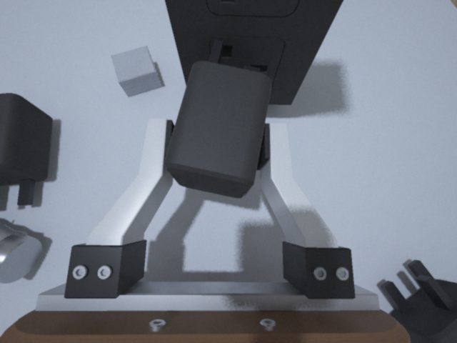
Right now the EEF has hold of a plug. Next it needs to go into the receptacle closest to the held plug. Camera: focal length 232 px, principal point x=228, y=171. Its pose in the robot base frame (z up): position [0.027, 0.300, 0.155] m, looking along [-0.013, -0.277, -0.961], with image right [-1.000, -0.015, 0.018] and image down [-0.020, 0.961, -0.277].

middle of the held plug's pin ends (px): x=237, y=65
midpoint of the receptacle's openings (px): x=244, y=68
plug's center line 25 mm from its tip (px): x=227, y=109
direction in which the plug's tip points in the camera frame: [0.20, -0.94, 0.26]
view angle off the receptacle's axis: 50°
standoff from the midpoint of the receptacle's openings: 2.6 mm
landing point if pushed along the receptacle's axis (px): x=237, y=61
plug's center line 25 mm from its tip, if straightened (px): x=236, y=109

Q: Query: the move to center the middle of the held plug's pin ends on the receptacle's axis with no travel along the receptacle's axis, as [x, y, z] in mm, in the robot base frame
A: [-4.1, 0.0, -5.0]

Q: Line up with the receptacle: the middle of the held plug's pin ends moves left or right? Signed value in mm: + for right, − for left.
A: +3.8

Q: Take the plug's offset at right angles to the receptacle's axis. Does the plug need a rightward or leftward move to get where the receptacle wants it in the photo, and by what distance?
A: Rightward, 3.8 mm

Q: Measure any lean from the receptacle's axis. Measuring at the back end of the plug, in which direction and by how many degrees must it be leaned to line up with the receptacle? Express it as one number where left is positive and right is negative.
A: -11°

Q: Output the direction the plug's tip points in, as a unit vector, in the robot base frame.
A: [-0.19, -0.98, 0.02]

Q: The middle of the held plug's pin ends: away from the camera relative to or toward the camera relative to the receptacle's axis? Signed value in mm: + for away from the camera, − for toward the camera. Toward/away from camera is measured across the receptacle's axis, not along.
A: -5.3

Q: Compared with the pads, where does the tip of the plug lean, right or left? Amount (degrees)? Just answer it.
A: right, 11°

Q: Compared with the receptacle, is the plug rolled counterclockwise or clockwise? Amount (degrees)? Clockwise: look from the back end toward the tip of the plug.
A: clockwise, 2°

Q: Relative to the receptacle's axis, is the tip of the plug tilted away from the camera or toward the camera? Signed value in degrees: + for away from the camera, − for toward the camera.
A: 0

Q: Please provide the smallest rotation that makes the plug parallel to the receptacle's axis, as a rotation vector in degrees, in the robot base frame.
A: [1, 0, 11]

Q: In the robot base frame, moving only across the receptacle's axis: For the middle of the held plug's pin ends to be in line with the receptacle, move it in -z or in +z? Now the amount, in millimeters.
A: -z, 5.0 mm
